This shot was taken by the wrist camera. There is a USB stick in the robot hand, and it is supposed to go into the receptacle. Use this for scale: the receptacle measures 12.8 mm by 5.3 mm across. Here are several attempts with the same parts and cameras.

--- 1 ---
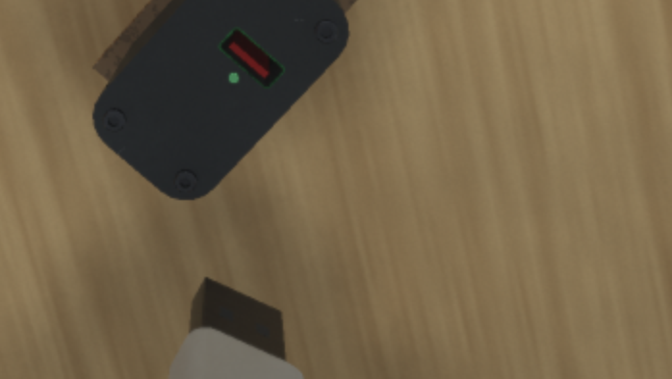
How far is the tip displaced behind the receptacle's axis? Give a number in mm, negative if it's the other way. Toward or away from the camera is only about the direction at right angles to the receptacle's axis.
+20.5
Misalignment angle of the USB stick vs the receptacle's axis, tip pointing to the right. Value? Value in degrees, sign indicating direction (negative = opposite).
-2
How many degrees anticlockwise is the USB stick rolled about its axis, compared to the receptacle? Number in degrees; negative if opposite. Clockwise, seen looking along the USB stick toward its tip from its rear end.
+15

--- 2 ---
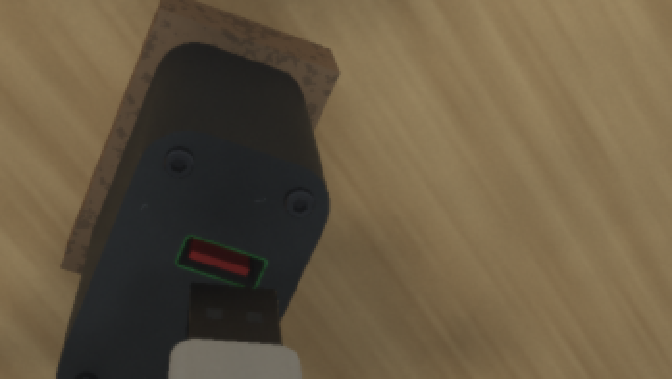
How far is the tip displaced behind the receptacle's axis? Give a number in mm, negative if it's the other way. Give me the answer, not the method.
-2.3
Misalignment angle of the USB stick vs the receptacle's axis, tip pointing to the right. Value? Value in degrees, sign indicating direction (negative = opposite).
0
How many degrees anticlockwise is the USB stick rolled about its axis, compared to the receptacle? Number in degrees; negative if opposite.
+14

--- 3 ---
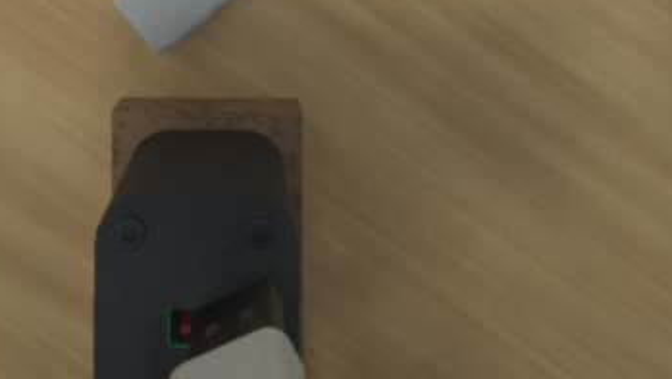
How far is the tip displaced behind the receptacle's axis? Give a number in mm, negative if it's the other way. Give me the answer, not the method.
-6.4
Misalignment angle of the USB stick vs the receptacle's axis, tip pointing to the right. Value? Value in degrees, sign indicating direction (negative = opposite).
-1
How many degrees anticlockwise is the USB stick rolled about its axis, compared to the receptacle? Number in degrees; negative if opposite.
+26

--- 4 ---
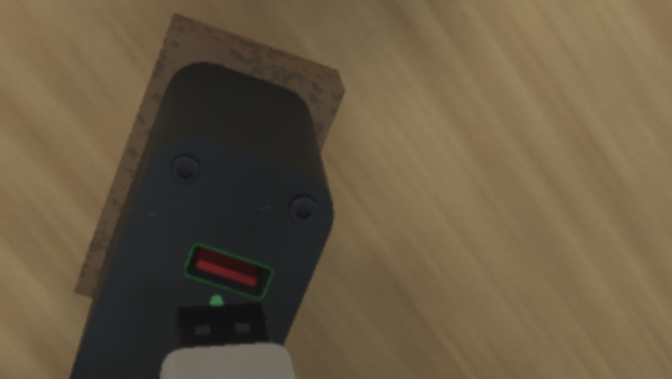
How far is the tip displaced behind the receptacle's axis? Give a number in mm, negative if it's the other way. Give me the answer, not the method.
-1.0
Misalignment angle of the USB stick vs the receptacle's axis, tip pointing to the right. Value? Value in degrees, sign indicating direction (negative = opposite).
-5
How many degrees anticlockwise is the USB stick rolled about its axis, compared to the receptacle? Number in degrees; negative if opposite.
+20

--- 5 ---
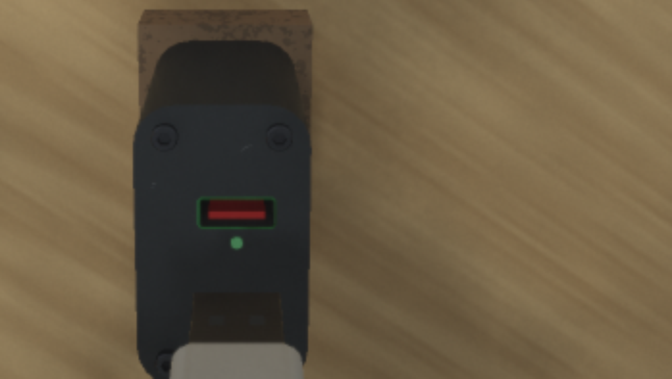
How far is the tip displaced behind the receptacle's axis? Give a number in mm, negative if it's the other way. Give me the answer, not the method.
0.0
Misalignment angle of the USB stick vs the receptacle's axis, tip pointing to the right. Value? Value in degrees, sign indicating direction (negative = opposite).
0
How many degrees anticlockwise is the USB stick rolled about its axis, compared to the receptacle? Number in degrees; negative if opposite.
0

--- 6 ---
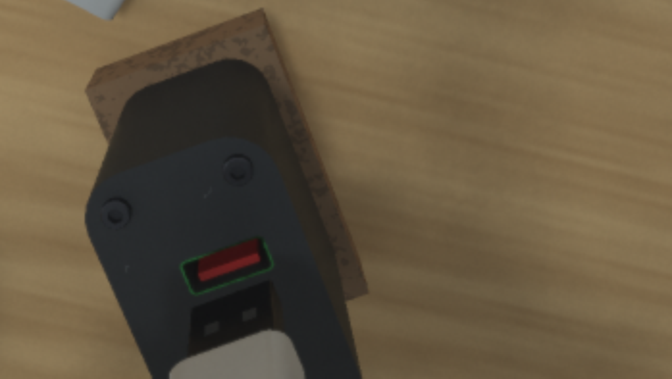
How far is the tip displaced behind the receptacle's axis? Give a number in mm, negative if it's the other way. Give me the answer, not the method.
+0.6
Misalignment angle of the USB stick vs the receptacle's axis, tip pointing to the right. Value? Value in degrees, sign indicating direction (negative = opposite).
0
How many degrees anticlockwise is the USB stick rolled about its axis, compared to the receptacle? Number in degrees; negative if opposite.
+1

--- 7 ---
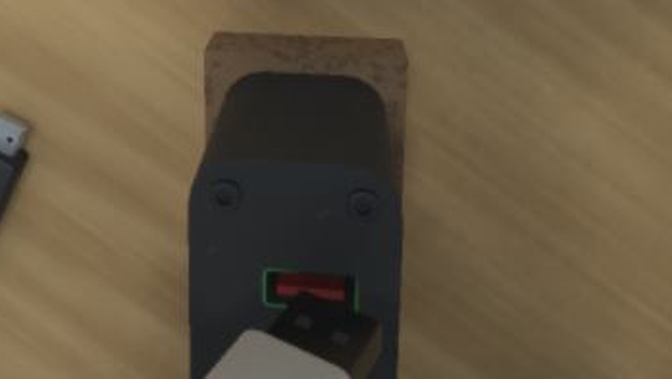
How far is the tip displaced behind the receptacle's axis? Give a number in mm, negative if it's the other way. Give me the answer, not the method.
+0.2
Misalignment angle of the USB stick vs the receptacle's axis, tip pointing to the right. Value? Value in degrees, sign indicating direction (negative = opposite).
+25
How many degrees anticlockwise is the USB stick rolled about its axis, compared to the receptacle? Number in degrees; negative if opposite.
0

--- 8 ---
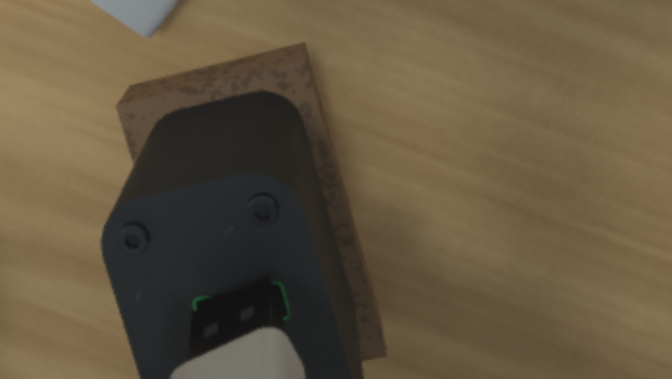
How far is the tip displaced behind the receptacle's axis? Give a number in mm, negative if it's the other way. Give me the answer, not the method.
-2.3
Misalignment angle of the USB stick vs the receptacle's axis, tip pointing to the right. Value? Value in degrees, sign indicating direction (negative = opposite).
-5
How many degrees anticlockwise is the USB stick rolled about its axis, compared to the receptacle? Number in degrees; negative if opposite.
+11
